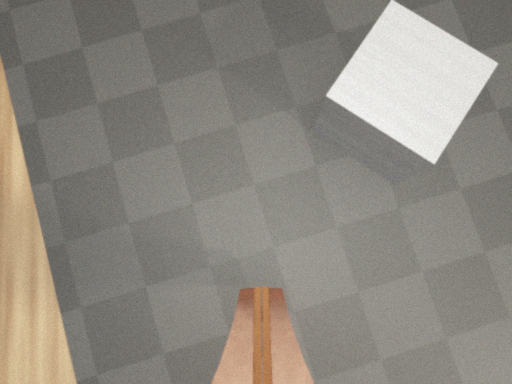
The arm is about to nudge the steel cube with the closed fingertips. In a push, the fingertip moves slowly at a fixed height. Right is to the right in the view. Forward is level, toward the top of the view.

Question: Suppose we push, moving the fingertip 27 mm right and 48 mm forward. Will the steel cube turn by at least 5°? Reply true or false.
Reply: true

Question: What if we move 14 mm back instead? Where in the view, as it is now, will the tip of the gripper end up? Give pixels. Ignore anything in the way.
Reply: (261, 353)
